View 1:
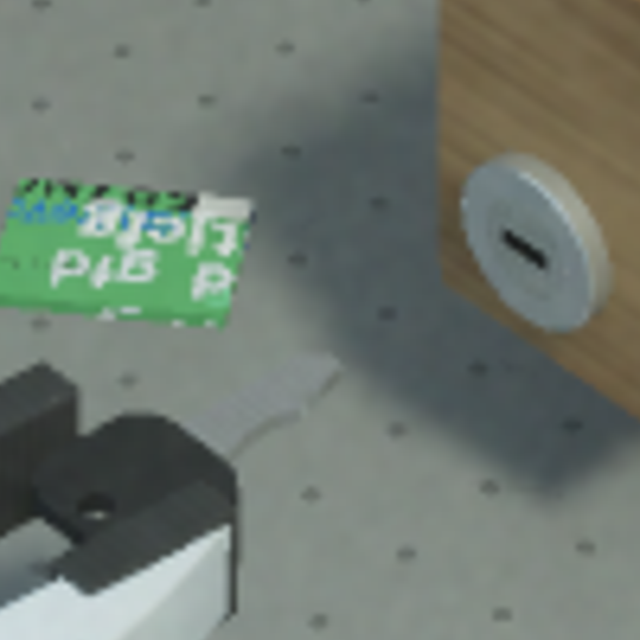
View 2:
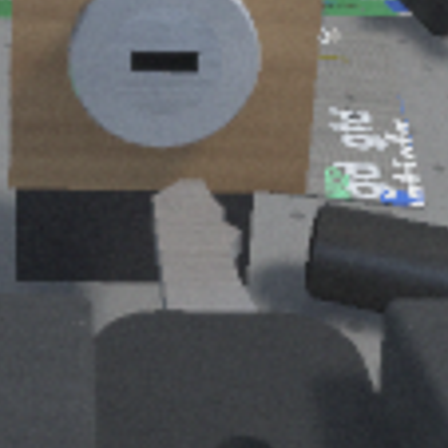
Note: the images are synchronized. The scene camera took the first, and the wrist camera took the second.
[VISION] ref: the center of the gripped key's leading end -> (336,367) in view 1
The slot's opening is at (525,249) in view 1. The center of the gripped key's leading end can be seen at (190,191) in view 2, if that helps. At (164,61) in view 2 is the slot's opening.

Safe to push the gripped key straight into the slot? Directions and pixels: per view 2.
Yes. It's lined up and straight, so guide it straight in.
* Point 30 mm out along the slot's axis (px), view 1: (336,367)
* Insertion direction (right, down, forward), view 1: [0.67, -0.52, 0.53]
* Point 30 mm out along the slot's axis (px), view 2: (190,192)
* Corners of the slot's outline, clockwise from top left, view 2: (131,50), (199,51), (198,72), (130,71)
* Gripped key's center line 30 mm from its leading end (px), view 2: (234,421)
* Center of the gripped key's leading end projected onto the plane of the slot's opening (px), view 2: (165,60)
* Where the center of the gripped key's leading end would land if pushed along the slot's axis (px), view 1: (525,248)
